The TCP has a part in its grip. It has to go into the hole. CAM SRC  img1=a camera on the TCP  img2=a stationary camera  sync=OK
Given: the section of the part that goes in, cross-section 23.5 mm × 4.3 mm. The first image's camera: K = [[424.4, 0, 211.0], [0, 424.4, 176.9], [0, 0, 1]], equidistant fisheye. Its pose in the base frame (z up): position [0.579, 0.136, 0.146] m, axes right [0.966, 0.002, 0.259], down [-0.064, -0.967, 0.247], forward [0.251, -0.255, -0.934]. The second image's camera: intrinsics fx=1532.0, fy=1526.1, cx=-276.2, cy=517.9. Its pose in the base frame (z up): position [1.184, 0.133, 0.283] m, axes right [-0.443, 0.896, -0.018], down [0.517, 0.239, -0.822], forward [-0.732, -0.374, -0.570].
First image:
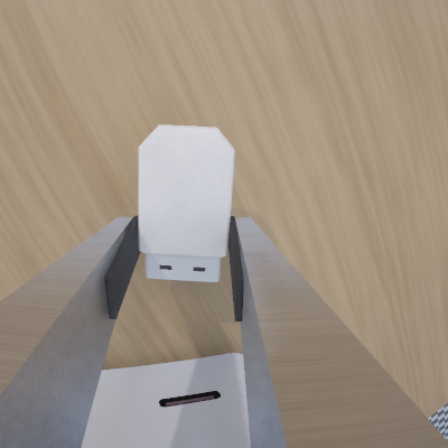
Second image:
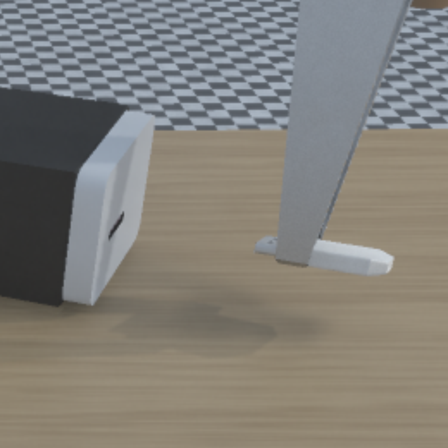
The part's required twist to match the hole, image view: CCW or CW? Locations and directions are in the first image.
CCW

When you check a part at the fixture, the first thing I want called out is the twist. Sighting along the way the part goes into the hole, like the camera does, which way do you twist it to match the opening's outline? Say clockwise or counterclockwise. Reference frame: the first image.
counterclockwise

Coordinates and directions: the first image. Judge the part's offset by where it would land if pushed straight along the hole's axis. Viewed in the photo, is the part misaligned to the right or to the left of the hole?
Left

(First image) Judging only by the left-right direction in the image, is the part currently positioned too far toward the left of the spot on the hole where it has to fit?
Yes

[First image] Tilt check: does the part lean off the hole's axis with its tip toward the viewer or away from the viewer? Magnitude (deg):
away, 1°

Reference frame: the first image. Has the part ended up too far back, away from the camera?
No

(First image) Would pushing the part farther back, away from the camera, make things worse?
No

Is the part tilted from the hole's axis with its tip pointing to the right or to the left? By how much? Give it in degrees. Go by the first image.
left, 3°

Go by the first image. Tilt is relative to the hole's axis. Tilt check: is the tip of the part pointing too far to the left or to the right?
left

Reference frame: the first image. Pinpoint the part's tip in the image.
[182, 277]

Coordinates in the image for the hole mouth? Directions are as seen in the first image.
[190, 399]

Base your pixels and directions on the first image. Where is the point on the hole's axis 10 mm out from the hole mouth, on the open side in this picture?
[189, 380]

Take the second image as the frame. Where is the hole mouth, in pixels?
[116, 225]

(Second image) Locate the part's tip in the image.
[260, 244]

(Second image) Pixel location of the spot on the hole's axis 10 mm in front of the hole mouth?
[141, 229]

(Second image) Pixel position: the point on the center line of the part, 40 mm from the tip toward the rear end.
[368, 262]

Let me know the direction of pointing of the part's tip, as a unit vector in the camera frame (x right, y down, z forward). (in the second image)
[-0.87, -0.25, 0.42]

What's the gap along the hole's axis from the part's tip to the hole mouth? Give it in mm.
55.7 mm

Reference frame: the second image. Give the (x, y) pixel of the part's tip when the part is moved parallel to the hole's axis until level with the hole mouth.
[118, 220]

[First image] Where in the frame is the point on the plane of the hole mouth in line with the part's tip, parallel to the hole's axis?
[187, 402]
